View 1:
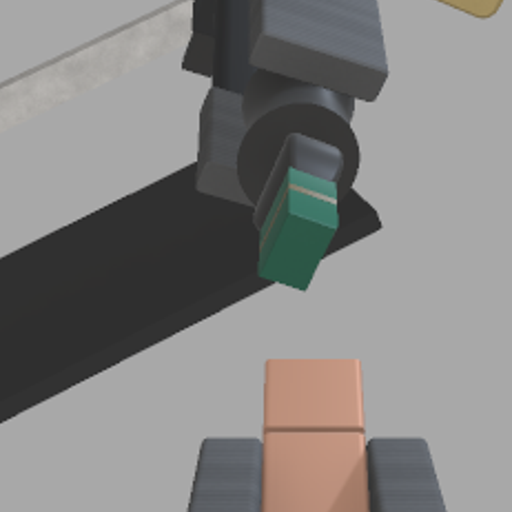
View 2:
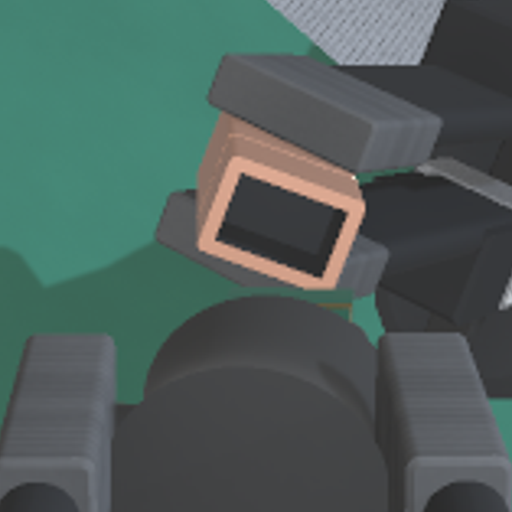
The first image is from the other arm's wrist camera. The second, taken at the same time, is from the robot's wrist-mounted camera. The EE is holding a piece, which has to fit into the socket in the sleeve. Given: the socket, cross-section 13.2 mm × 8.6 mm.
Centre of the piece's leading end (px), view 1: (297, 253)
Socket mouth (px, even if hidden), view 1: (312, 405)
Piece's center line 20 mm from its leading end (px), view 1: (297, 185)
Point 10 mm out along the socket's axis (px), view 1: (311, 349)
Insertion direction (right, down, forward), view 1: [0.00, 0.62, -0.79]
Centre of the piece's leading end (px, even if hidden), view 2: (293, 323)
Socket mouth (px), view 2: (281, 226)
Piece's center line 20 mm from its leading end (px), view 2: (276, 382)
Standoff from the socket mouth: 29.1 mm
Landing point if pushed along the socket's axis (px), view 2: (280, 243)
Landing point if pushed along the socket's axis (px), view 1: (297, 402)
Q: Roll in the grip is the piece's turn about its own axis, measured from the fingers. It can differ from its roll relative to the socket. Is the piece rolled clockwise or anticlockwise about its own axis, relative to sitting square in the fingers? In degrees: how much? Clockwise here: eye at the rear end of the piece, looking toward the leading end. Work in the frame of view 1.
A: 1° anticlockwise
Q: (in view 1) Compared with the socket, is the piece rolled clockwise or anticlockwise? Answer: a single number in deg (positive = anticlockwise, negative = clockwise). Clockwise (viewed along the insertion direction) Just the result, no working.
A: 22
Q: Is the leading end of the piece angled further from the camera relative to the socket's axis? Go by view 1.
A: No
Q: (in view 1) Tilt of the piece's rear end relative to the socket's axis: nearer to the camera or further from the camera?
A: Further
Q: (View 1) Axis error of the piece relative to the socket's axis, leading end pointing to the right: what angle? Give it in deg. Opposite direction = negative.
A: 0
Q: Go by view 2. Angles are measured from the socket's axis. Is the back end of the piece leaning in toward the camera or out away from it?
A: toward
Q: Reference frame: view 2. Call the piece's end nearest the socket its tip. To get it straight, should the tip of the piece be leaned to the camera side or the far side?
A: Lean it 4° to the camera side.
